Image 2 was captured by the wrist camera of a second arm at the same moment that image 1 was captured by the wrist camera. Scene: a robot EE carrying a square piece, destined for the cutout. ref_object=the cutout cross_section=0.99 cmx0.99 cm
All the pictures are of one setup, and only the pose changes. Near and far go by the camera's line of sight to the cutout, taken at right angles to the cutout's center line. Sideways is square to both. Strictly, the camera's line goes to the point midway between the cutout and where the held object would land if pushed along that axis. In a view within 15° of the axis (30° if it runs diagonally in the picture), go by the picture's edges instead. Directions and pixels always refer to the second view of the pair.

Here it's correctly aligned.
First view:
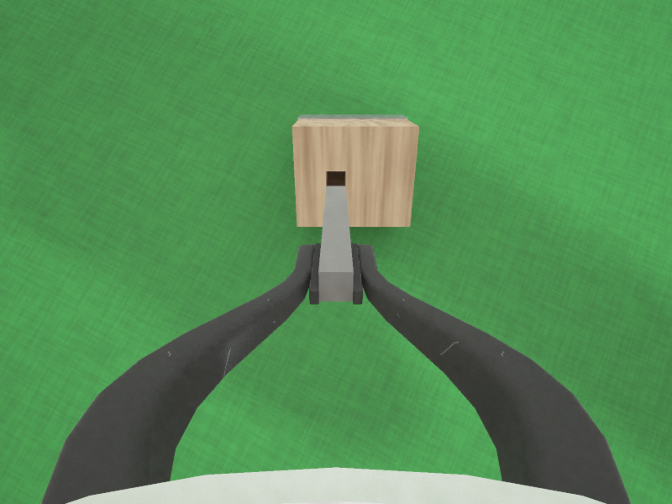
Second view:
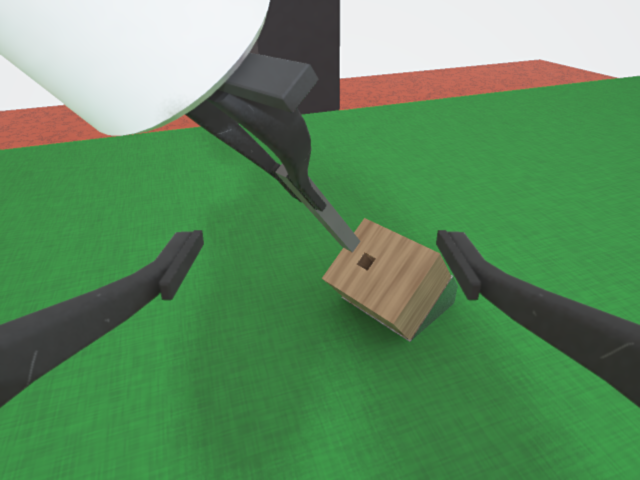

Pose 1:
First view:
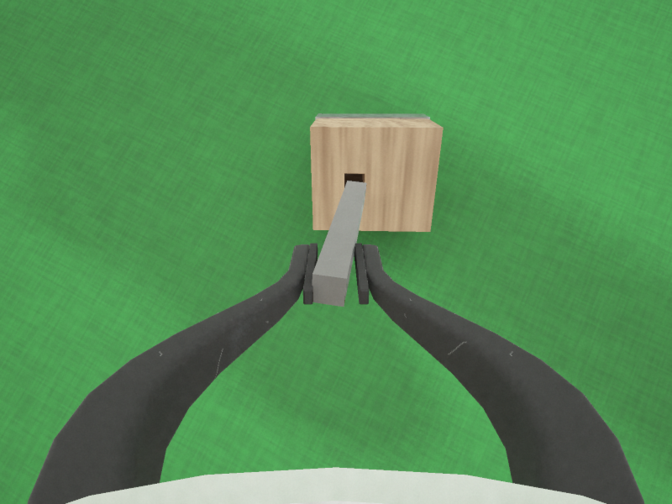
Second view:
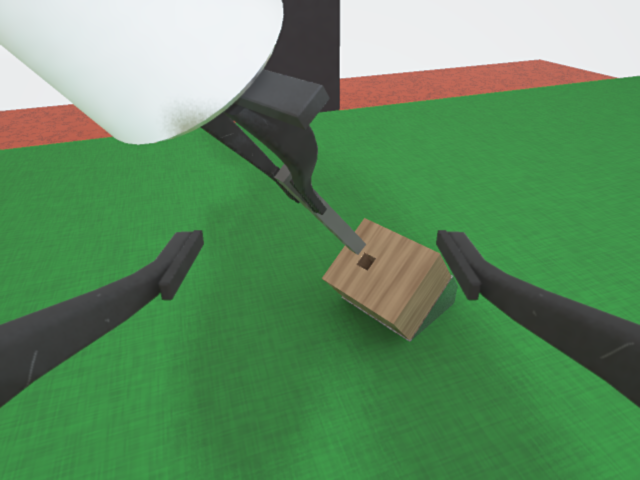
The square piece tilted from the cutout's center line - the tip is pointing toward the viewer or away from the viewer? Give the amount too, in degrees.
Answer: Toward, 5°

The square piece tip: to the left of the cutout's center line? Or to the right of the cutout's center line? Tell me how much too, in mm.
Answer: Right, 2 mm

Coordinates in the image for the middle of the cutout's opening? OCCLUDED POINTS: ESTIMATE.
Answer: (366, 261)

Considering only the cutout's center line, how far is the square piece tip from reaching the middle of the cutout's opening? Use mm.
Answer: 19 mm

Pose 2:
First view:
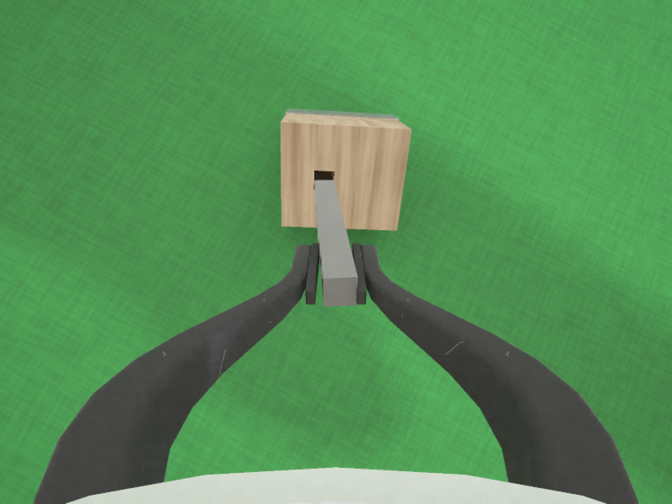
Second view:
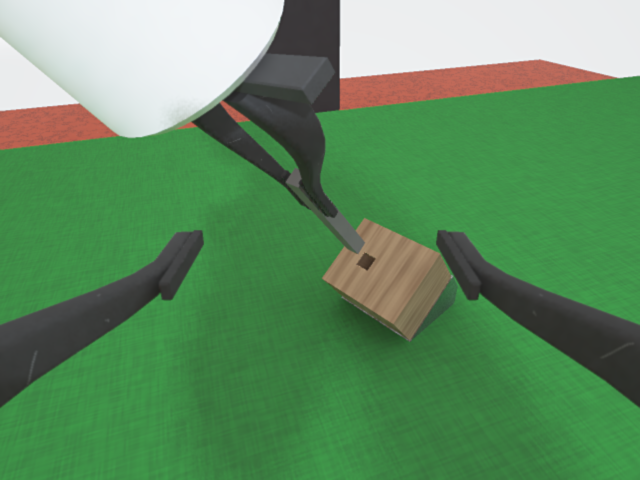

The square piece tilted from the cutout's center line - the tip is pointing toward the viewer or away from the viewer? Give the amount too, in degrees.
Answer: Away, 3°

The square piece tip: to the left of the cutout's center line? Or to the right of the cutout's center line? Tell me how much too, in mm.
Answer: Right, 2 mm

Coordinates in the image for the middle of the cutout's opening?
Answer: (366, 261)

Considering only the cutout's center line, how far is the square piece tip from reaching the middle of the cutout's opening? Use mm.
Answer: 20 mm

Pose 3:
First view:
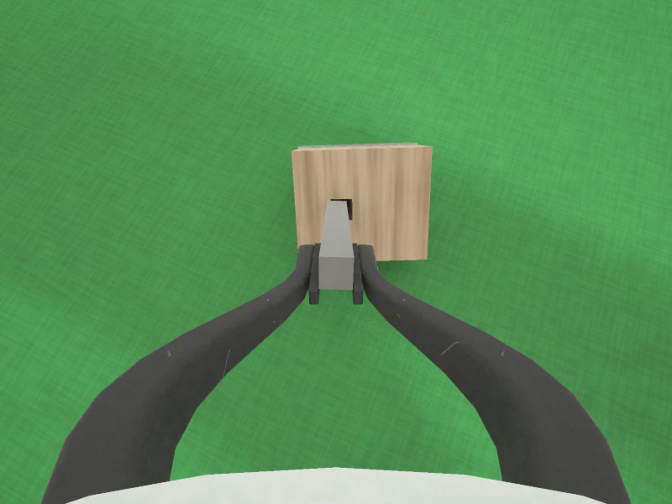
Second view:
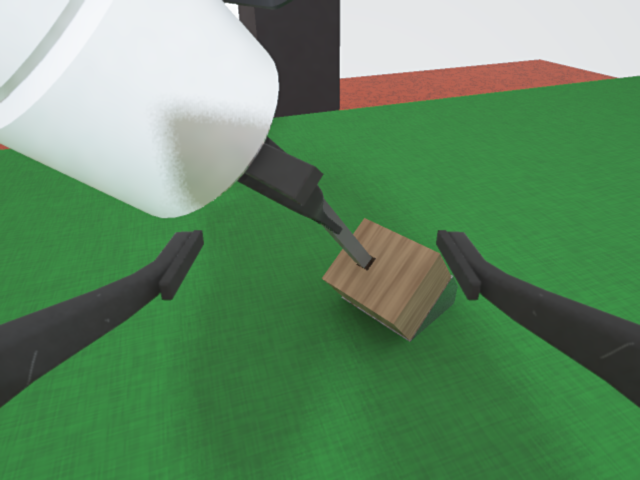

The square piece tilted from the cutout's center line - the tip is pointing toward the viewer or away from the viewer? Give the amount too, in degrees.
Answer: 0°

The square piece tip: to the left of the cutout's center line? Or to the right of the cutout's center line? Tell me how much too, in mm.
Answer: Left, 1 mm

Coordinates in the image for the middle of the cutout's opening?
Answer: (366, 261)

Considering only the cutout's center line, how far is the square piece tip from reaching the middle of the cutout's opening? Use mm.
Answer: 0 mm

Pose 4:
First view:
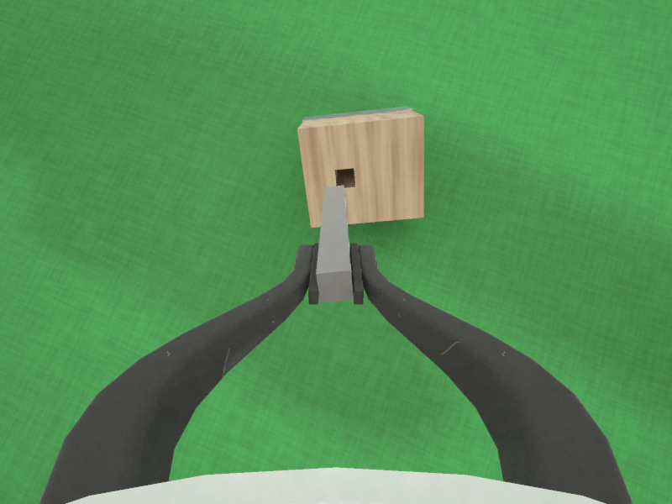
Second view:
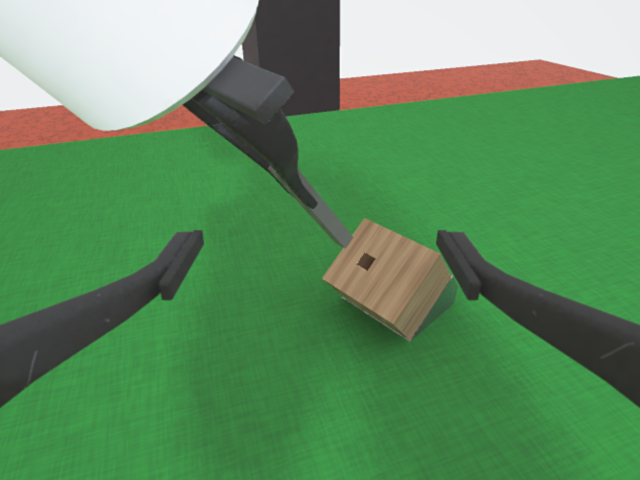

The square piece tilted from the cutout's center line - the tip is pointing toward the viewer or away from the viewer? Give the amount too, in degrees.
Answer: 0°

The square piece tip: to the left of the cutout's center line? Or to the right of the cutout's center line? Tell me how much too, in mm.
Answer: Left, 2 mm

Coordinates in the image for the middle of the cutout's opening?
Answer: (366, 261)

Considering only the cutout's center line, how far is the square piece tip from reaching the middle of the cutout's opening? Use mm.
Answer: 27 mm
